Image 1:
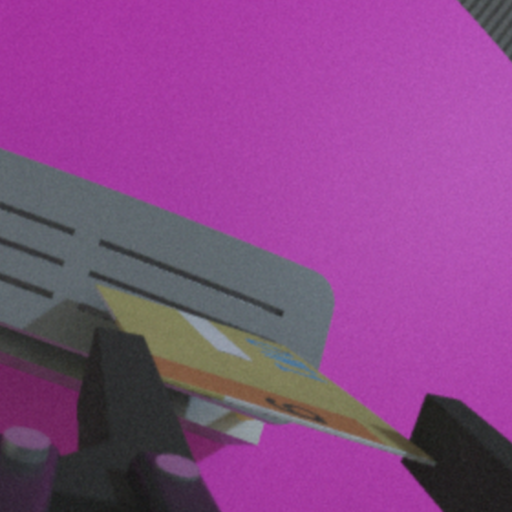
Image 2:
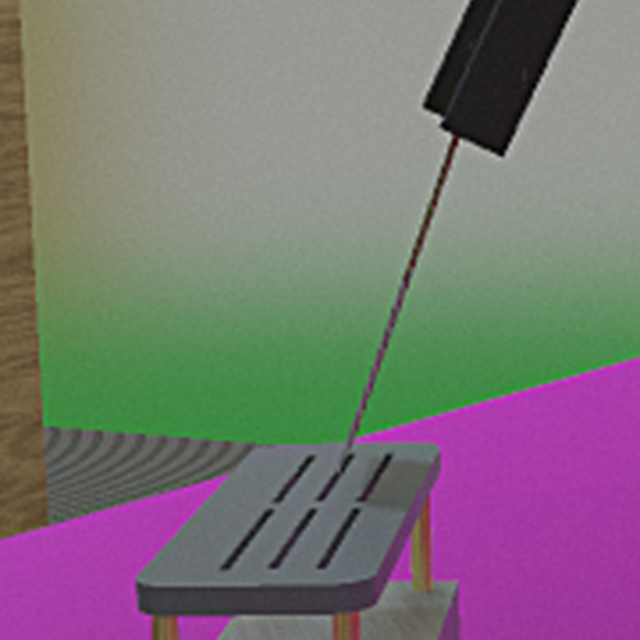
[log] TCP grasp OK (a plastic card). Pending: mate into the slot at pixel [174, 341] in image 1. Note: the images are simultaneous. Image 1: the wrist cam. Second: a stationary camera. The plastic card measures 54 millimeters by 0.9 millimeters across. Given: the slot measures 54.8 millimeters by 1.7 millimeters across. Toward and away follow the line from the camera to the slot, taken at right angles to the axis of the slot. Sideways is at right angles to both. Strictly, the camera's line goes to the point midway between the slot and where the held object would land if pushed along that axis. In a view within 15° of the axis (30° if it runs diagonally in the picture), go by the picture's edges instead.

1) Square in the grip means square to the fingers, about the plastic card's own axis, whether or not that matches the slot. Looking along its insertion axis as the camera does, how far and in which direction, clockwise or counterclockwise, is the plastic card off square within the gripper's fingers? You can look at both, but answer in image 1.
It's 6° clockwise off square in the fingers.
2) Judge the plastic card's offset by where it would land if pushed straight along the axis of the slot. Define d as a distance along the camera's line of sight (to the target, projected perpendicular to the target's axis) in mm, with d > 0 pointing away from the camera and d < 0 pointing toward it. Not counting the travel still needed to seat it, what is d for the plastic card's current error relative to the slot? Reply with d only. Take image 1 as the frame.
5.4
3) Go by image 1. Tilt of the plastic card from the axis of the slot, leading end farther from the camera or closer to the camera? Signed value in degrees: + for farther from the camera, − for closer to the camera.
14
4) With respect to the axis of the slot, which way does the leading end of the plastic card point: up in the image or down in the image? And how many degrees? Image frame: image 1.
up, 16 degrees
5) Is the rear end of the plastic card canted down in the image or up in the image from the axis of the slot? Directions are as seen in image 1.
down
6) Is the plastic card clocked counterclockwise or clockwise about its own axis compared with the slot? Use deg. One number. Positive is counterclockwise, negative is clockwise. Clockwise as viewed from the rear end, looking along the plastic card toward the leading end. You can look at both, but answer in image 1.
3
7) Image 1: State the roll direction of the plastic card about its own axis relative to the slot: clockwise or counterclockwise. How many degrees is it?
counterclockwise, 3 degrees
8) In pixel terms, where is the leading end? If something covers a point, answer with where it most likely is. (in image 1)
[192, 316]
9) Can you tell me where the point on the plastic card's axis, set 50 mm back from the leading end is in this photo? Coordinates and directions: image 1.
[244, 365]
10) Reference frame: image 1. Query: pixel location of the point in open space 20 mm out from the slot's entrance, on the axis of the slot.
[199, 330]
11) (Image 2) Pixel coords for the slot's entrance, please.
[376, 476]
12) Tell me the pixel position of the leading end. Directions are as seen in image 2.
[346, 452]
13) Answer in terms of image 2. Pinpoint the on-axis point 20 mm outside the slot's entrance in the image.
[372, 386]
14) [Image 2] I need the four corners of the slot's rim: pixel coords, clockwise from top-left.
[385, 454], [393, 454], [365, 500], [357, 500]
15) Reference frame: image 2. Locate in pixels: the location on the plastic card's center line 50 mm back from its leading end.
[421, 238]
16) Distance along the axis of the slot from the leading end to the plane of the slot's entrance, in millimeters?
5.3 mm
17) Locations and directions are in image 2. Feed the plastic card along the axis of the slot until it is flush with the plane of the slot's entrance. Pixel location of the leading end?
[347, 475]
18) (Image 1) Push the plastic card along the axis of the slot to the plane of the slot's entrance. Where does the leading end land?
[185, 319]
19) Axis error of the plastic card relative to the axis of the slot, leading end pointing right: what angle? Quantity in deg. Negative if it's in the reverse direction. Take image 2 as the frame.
-21
